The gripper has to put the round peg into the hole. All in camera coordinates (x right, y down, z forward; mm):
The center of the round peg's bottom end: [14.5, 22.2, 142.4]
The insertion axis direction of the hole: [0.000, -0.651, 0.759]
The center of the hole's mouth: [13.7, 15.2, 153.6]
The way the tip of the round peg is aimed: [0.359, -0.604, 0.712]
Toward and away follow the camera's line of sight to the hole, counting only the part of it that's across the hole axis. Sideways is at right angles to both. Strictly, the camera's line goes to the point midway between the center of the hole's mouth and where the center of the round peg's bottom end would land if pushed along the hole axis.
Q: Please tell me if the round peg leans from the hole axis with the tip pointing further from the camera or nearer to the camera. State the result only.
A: further
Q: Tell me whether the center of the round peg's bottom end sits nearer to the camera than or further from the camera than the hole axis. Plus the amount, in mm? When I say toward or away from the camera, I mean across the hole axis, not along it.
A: nearer, 1.9 mm
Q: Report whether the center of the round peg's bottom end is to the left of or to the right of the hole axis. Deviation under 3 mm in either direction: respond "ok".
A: ok
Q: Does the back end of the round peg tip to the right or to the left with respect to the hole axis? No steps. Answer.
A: left
